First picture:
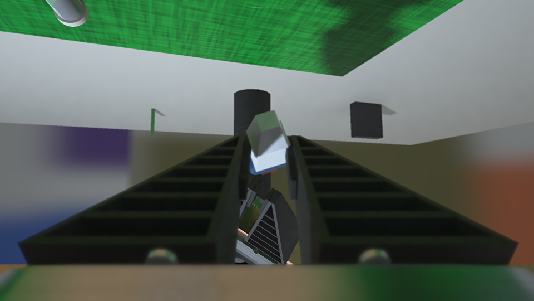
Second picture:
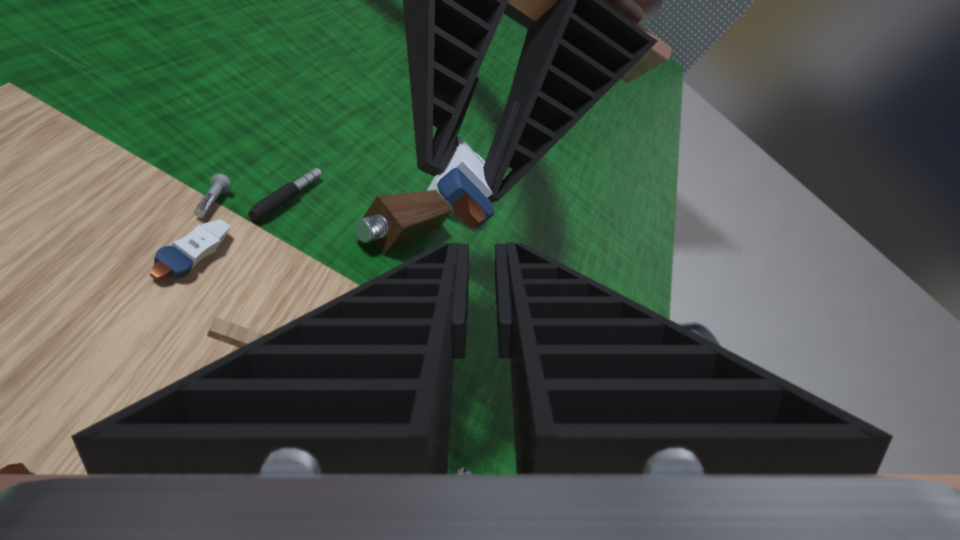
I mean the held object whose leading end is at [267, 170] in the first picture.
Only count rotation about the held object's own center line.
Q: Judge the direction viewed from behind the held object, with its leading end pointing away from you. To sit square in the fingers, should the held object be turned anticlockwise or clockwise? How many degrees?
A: Clockwise, 18°
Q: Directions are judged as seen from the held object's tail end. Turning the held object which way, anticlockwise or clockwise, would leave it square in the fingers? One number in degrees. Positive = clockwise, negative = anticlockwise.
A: 18
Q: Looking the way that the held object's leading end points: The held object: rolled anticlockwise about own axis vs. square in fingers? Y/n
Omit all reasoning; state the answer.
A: Yes
